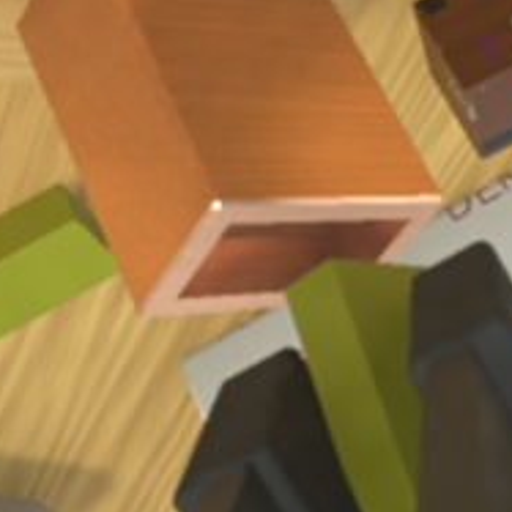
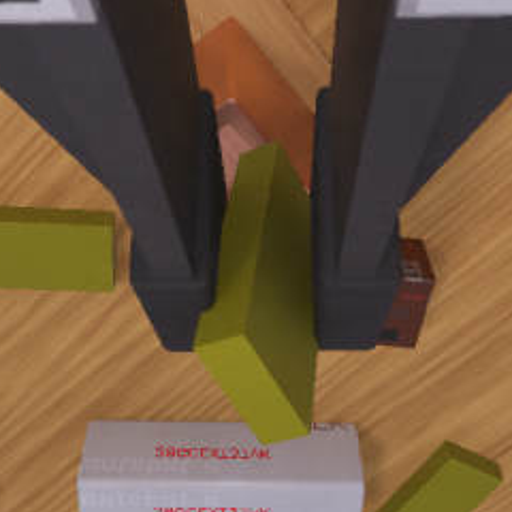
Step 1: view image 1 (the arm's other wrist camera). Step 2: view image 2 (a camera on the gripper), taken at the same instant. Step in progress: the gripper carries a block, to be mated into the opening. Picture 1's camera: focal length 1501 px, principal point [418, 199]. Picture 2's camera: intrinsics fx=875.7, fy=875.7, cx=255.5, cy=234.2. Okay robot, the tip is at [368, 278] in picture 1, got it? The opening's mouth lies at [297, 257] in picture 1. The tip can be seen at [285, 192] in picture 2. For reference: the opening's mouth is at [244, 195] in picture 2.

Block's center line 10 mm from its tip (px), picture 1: [401, 369]
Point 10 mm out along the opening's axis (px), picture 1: [335, 334]
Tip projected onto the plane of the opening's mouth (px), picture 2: [282, 165]

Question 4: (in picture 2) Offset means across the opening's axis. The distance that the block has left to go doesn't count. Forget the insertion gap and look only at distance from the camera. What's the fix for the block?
Move it away from the camera.

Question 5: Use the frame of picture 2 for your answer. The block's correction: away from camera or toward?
Away from the camera.
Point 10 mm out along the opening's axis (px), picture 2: [244, 226]
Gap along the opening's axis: 9.2 mm
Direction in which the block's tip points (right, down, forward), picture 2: [0.12, -0.61, 0.78]

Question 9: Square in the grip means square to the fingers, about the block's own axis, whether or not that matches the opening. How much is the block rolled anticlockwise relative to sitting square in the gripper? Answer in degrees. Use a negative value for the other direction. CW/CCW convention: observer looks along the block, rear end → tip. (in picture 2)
25.4
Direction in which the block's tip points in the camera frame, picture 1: [-0.34, -0.87, 0.36]
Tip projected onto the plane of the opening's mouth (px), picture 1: [331, 207]
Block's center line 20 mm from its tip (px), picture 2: [272, 274]

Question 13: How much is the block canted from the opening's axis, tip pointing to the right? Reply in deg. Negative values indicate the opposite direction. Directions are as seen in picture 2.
8.0

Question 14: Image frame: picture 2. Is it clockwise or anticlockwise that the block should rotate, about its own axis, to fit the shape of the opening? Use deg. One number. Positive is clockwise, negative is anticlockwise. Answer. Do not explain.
-11.2

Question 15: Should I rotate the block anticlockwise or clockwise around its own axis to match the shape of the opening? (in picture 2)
Anticlockwise

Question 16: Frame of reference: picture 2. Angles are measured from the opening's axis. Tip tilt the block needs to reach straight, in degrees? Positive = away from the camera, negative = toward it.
+5.1°
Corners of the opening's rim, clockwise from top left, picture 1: [229, 223], [412, 218], [356, 286], [175, 299]

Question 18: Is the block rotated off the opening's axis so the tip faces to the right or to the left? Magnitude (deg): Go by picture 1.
6.9 deg right

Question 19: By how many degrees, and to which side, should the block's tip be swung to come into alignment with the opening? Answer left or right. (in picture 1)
6.9 degrees, left

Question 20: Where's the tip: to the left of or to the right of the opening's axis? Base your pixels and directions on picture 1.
Right
